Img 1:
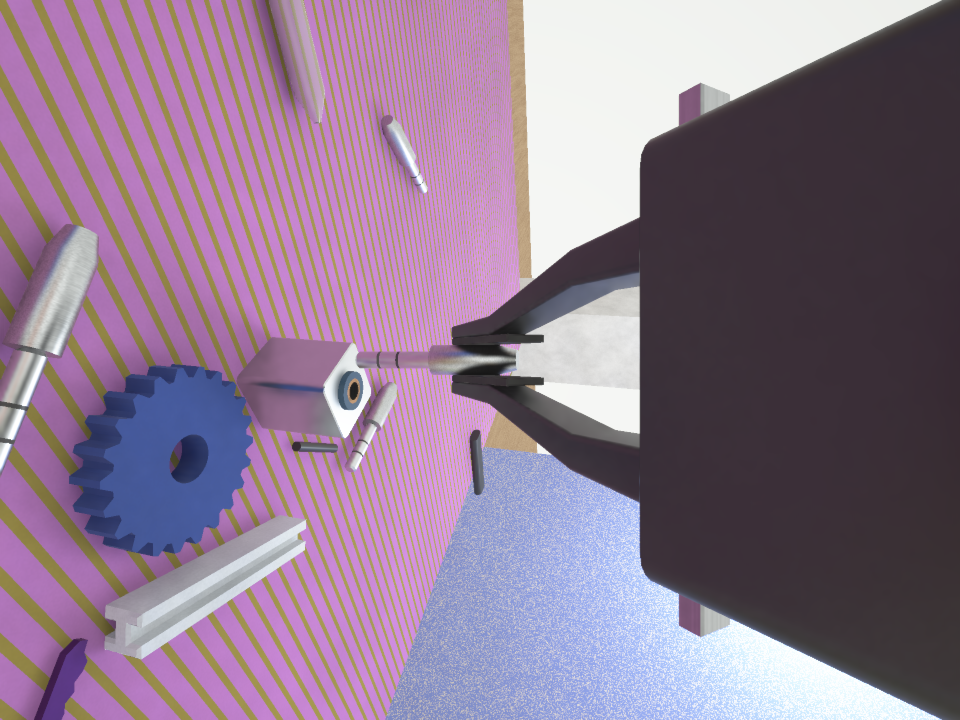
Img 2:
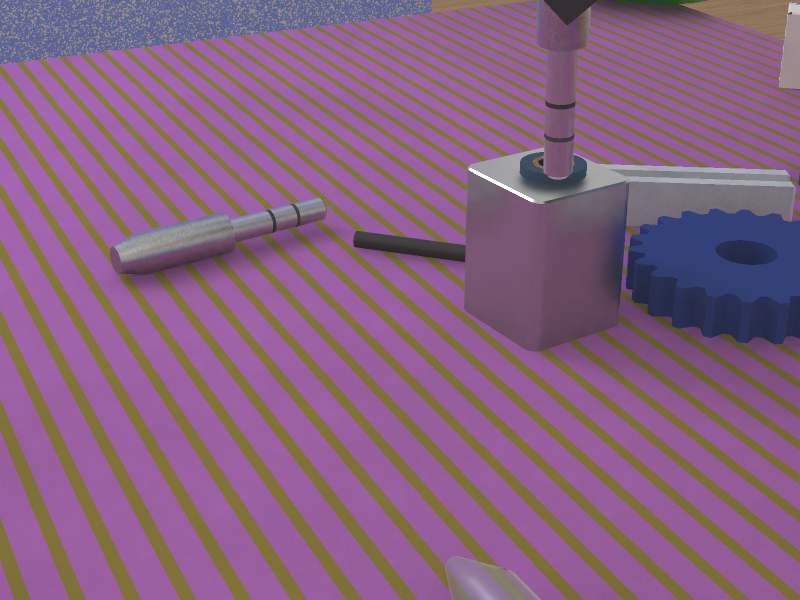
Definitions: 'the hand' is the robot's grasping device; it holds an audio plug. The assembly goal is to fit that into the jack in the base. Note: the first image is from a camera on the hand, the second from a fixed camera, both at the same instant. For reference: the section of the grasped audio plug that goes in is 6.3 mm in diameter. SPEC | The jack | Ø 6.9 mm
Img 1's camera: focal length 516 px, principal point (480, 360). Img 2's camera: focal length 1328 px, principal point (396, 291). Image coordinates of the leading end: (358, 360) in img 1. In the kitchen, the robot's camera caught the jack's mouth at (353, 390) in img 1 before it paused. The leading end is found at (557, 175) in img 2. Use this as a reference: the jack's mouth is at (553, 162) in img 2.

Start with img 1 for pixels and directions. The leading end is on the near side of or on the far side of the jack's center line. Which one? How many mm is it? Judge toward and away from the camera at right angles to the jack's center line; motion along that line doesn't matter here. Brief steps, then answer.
Img 1: leading end at (358, 360), jack at (353, 390)
Img 2: leading end at (557, 175), jack at (553, 162)
Let g be the gap along the axis, d the offset away from img 1's camera, and s the offset downward in img 1
s ≈ -11.9 mm
In img 1 it looks 0.2 mm out along the axis: 0.88 g + 0.47 d + 0.02 s = 0.2
In img 2 it looks 1.1 mm across the axis (right is positive): -1.0 d + 0.08 s = 1.1
Solving: g = 1.6 mm, d = -2.1 mm
Answer: Near side, 2.1 mm
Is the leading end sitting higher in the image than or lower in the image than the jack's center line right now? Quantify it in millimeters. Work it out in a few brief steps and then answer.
Leading end at (358, 360), jack at (353, 390)
Gap along the axis ≈ 1.5 mm
Pushed straight in, it lands at (354, 359)
Its miss has a component of 31.2 px toward the top of the picture
Scale that way ≈ 2.63 px/mm
Offset = 31.2 / 2.63 = 11.9 mm
Answer: Higher, 11.9 mm
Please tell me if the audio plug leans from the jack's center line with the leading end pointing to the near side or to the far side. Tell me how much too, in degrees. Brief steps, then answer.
Leading end at (358, 360)
50 mm back along its center line: (486, 360)
If it were straight, that would be at (485, 370)
The difference has a component of 0.4 px to the far side
At about 0.7 px/mm, that's 0.4 / 0.7 = 0.6 mm
Its tail end leans asin(0.6 / 50) = 1° that way, so its leading end points to the near side
Answer: Near side, 1°
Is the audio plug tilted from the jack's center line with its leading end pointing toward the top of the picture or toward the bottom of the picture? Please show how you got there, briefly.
Leading end at (358, 360)
50 mm back along its center line: (486, 360)
If it were straight, that would be at (485, 370)
The difference has a component of 10.4 px toward the top of the picture
At about 2.82 px/mm, that's 10.4 / 2.82 = 3.7 mm
Its tail end leans asin(3.7 / 50) = 4° that way, so its leading end points toward the bottom of the picture
Answer: Down
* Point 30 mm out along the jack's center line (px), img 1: (427, 398)
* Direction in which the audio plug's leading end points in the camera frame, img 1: [-0.97, 0.00, 0.24]
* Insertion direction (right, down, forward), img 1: [-0.96, -0.07, 0.26]
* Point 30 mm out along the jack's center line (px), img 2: (560, 31)
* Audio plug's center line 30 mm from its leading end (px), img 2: (562, 42)
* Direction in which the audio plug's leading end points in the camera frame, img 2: [0.03, 0.87, 0.49]
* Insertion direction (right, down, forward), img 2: [0.00, 0.90, 0.43]
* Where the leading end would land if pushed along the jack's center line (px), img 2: (557, 181)
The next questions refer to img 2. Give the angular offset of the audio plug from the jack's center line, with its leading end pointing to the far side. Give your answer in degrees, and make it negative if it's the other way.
4
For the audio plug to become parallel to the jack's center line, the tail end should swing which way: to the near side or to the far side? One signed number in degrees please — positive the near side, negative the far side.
-4
